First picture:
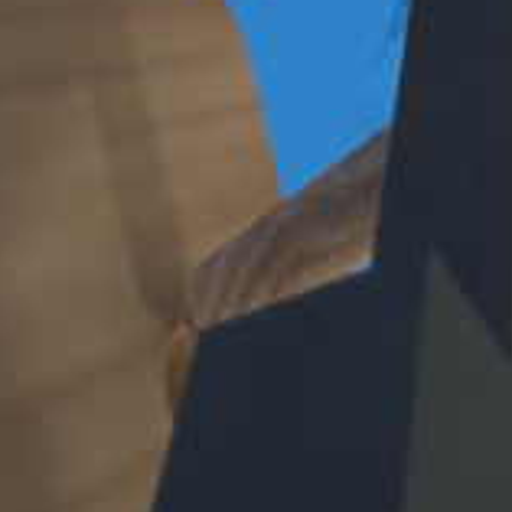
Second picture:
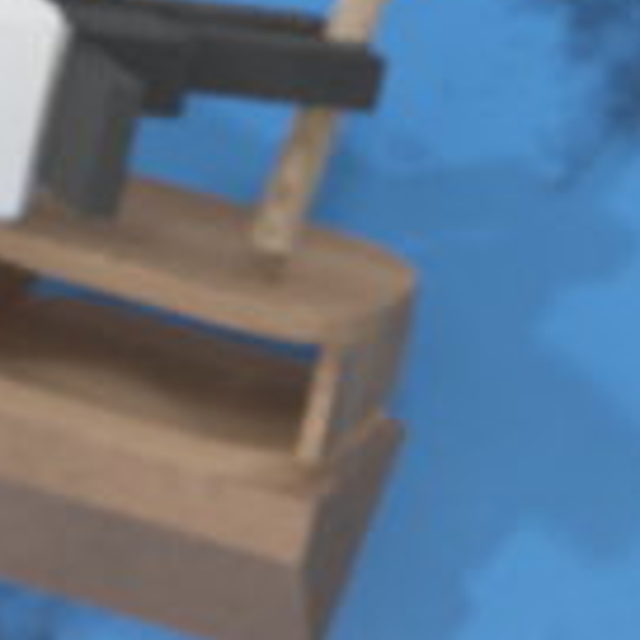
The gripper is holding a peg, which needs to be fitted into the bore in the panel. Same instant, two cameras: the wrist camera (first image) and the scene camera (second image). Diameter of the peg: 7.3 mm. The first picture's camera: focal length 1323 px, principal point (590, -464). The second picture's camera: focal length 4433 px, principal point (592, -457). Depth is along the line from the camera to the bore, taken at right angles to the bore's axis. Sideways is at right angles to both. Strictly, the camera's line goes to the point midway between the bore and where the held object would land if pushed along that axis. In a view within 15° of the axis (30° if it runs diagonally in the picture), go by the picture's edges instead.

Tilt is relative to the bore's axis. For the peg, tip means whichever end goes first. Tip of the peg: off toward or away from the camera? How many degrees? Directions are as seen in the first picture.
Toward, 4°
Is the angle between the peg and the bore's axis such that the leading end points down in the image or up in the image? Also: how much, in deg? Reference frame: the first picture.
Down, 15°
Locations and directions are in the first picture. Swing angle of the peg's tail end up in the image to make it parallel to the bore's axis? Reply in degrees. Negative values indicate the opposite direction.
-15
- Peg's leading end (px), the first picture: (201, 322)
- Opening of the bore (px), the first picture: (200, 386)
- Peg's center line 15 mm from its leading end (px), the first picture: (363, 203)
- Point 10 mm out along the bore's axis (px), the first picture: (316, 344)
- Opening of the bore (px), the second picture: (261, 274)
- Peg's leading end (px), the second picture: (265, 255)
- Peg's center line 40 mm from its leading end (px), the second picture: (357, 13)
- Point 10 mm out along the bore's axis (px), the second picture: (276, 212)
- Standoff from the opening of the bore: 1.9 mm
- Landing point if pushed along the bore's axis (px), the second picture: (262, 267)
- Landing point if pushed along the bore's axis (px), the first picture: (180, 330)
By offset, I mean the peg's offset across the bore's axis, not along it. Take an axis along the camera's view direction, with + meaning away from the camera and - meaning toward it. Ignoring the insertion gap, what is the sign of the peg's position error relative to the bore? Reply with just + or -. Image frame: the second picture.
+
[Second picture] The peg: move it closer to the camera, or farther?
Closer
